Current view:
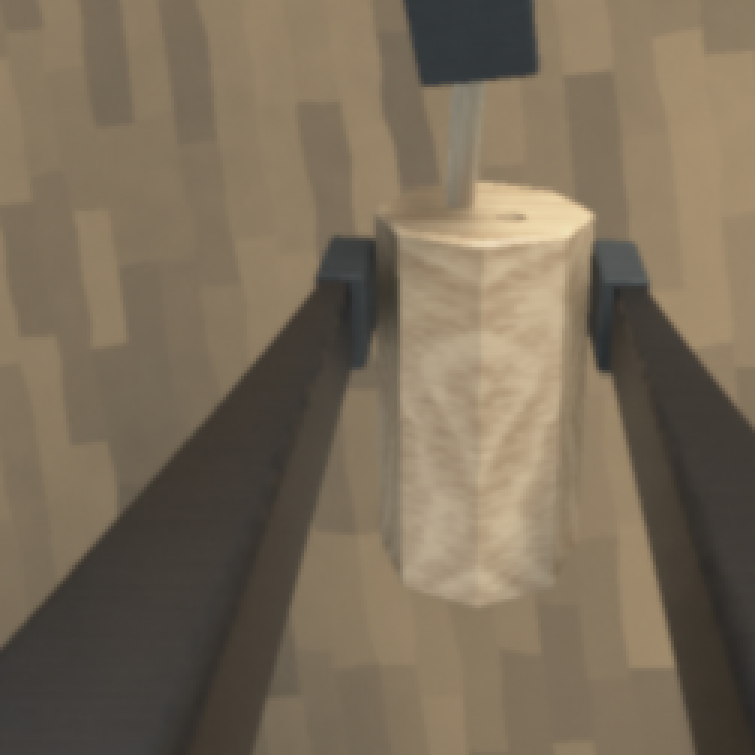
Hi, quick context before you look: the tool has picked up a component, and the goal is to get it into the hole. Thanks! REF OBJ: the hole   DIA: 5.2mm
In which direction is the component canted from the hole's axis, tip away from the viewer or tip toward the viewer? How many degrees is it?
26° away

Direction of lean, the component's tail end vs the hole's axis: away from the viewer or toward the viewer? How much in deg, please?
26° toward

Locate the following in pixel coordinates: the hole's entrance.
x=511, y=216

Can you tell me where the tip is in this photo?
x=460, y=202

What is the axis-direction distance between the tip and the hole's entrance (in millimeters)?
1

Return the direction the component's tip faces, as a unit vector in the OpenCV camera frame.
[-0.08, 0.73, 0.68]

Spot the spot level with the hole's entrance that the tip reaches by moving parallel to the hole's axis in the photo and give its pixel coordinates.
x=460, y=207

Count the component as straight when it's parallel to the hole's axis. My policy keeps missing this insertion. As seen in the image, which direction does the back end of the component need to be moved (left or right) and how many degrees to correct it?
Left, 3 degrees

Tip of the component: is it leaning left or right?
Left.

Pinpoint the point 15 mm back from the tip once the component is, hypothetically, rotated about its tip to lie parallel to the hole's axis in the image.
x=461, y=114

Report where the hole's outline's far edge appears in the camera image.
x=511, y=212

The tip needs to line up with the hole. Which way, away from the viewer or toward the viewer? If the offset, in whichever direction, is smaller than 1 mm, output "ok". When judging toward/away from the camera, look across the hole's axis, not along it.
Toward

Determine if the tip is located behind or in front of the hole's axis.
Behind

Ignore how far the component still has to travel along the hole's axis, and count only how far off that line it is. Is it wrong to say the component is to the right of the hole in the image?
Yes

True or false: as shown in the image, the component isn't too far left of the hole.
False
